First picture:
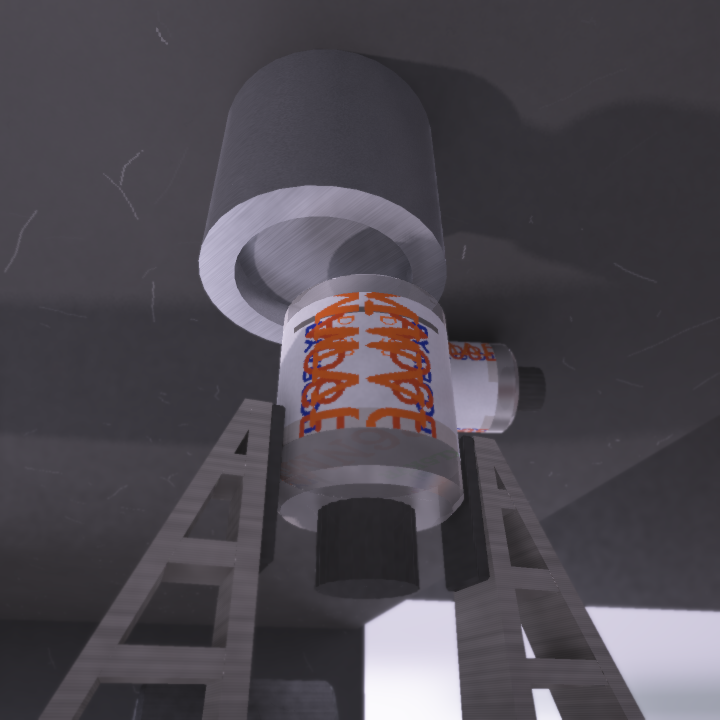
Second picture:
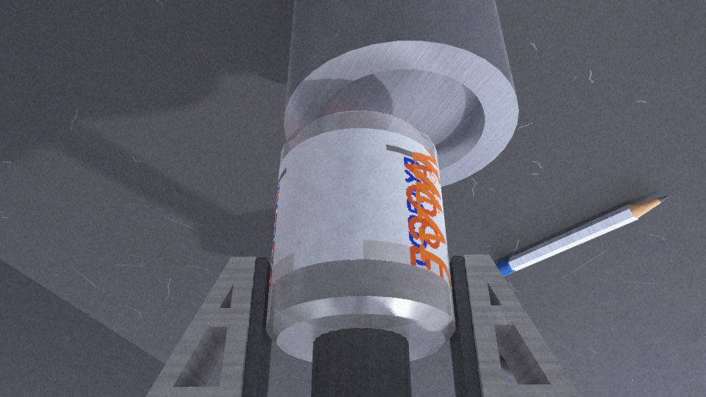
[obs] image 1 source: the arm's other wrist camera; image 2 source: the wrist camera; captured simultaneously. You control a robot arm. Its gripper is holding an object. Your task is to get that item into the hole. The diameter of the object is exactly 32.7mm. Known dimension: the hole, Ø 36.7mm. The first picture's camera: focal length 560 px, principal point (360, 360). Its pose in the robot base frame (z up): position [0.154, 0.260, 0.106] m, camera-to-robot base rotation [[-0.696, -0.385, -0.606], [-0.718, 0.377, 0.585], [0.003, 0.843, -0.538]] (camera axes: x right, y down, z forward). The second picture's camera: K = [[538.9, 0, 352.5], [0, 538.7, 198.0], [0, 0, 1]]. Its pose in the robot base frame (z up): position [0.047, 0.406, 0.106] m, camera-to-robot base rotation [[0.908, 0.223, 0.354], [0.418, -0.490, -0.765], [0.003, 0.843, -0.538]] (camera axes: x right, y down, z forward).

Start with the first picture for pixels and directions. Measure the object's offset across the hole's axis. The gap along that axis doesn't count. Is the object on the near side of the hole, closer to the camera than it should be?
No

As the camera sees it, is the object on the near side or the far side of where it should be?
the far side

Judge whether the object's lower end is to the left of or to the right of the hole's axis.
Right

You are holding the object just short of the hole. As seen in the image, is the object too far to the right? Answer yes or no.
Yes

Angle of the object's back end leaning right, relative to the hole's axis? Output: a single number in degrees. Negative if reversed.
0
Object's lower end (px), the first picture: (364, 320)
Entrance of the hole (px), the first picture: (324, 282)
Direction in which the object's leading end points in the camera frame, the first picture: [0.00, -0.84, 0.54]
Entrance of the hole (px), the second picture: (399, 131)
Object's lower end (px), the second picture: (358, 156)
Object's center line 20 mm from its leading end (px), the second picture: (359, 239)
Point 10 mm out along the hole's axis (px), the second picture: (402, 168)
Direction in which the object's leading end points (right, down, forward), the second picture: [0.00, -0.84, 0.54]
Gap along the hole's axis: 7.0 mm
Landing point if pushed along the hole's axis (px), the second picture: (358, 130)
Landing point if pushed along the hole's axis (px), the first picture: (364, 293)

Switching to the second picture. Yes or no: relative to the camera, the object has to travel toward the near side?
No
